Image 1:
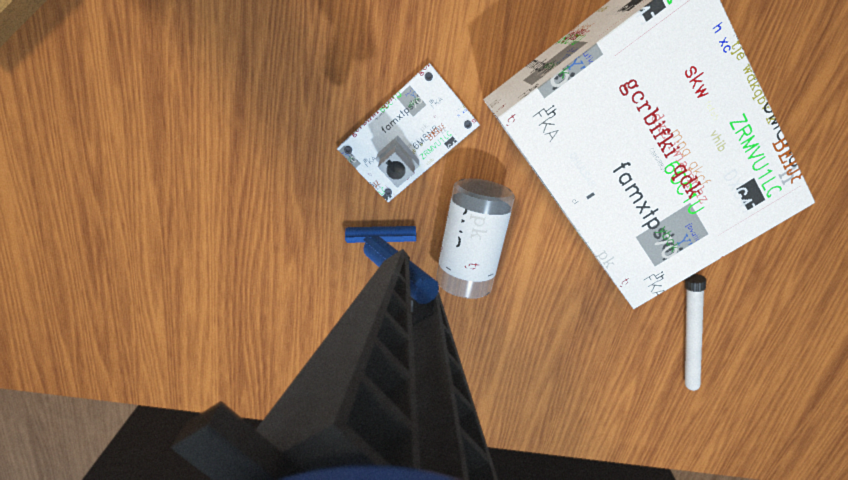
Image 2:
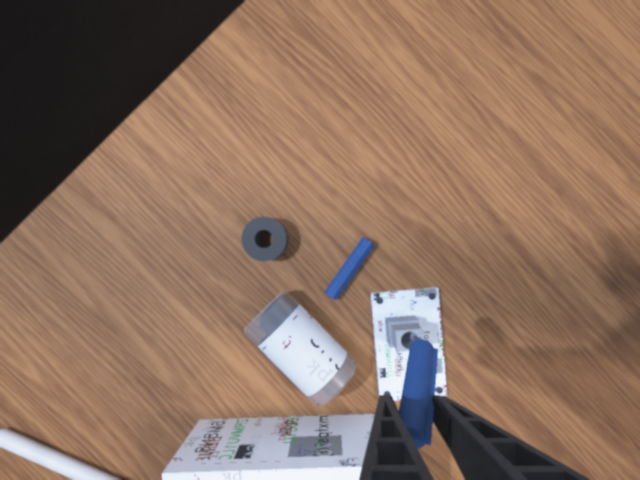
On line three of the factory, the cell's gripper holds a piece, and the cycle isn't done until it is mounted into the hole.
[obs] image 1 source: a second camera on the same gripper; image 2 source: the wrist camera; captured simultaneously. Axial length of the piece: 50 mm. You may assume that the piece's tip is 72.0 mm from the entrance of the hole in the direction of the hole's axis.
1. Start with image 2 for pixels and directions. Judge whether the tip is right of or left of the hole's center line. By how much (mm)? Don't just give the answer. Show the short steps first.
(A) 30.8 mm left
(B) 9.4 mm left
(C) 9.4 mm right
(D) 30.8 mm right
Tip at (422, 347), hole at (409, 340)
Gap along the axis ≈ 72.0 mm
Pushed straight in, it lands at (395, 316)
Its miss has a component of 14.4 px left
Scale that way ≈ 1.53 px/mm
Offset = 14.4 / 1.53 = 9.4 mm
Answer: B

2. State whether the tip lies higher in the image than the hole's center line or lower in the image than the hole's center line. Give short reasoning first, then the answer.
Tip at (422, 347), hole at (409, 340)
Gap along the axis ≈ 72.0 mm
Pushed straight in, it lands at (395, 316)
Its miss has a component of 24.2 px up in the image
Scale that way ≈ 1.52 px/mm
Offset = 24.2 / 1.52 = 15.9 mm
Answer: Higher

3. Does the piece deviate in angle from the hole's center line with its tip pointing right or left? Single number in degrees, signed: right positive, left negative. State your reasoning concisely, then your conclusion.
Tip at (422, 347)
30 mm back along its center line: (415, 397)
If it were straight, that would be at (440, 369)
The difference has a component of 22.3 px left
At about 2.53 px/mm, that's 22.3 / 2.53 = 8.8 mm
Its back end leans asin(8.8 / 30) = 17° that way, so its tip points right
Answer: +17

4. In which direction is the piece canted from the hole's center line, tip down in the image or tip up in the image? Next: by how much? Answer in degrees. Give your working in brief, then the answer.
Tip at (422, 347)
30 mm back along its center line: (415, 397)
If it were straight, that would be at (440, 369)
The difference has a component of 31.2 px down in the image
At about 2.51 px/mm, that's 31.2 / 2.51 = 12.4 mm
Its back end leans asin(12.4 / 30) = 24° that way, so its tip points up in the image
Answer: Up, 24°

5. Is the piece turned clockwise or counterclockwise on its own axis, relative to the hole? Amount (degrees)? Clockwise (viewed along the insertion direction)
Clockwise, 5°

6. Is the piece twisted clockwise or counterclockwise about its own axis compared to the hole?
Clockwise
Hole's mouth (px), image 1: (396, 170)
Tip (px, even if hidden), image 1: (373, 246)
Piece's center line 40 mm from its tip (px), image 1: (415, 281)
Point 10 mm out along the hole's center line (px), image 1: (395, 175)
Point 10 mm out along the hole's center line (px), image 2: (413, 344)
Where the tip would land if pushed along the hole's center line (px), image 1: (384, 197)
